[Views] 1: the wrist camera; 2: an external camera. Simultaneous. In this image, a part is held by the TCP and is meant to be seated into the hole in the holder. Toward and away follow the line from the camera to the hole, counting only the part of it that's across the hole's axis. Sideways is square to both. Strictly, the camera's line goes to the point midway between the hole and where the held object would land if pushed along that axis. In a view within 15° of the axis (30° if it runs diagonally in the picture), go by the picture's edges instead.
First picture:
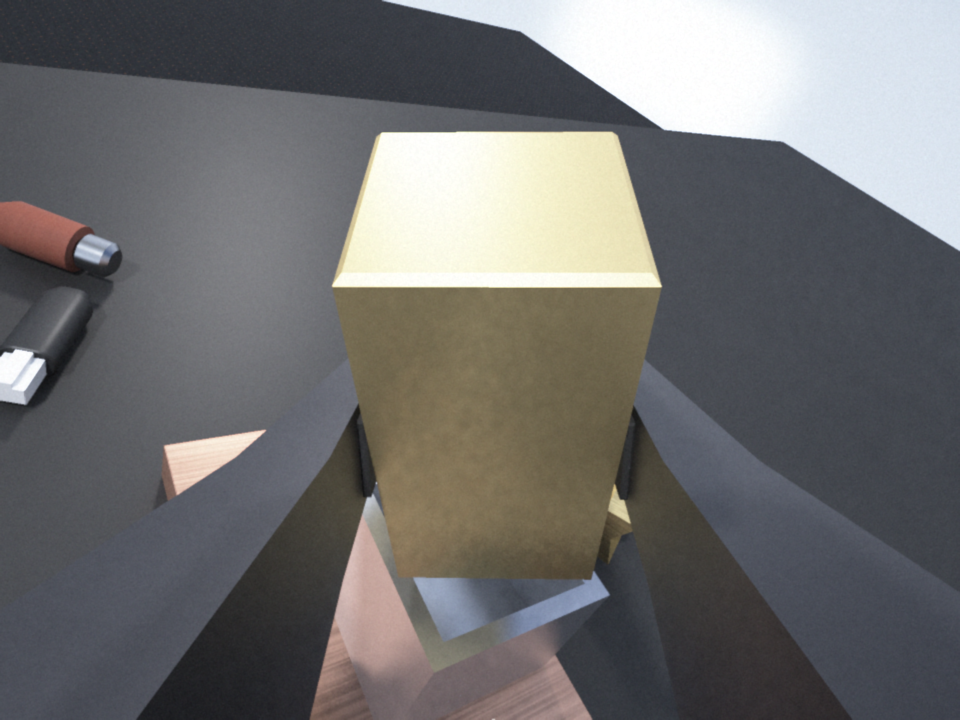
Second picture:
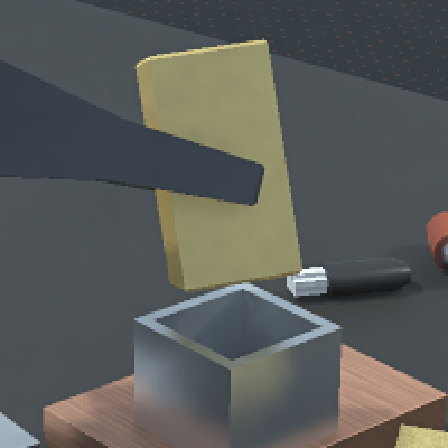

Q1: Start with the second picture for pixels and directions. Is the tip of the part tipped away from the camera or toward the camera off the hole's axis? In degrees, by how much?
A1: 20° toward
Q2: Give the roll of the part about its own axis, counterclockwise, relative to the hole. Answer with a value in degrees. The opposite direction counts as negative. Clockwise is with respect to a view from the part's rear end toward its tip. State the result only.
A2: -31
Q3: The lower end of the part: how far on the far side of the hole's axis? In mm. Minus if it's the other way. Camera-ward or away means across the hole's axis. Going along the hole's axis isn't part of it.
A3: +1.2
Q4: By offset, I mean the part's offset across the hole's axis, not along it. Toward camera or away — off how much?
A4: 1.2 mm away from the camera.
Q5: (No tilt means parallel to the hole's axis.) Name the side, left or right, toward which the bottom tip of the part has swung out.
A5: right
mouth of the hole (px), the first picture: x=477, y=534
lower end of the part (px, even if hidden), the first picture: x=494, y=498
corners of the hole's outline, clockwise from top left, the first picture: x=369, y=485, x=502, y=455, x=584, y=583, x=443, y=642
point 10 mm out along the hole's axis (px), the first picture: x=491, y=511
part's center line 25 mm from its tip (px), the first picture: x=495, y=431
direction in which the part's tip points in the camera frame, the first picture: [0.01, 0.71, 0.71]
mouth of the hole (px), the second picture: x=237, y=323
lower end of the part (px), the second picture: x=235, y=280
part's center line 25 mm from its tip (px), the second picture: x=224, y=209
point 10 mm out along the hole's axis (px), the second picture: x=238, y=297
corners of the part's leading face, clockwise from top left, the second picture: x=174, y=286, x=278, y=269, x=298, y=274, x=189, y=292
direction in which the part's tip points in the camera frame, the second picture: [0.15, 0.98, 0.08]
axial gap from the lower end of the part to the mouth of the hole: 15.9 mm
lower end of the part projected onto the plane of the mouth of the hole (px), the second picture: x=234, y=321
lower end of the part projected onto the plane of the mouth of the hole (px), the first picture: x=472, y=536
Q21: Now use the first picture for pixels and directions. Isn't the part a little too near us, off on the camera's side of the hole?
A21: Yes
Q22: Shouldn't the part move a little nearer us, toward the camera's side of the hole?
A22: No
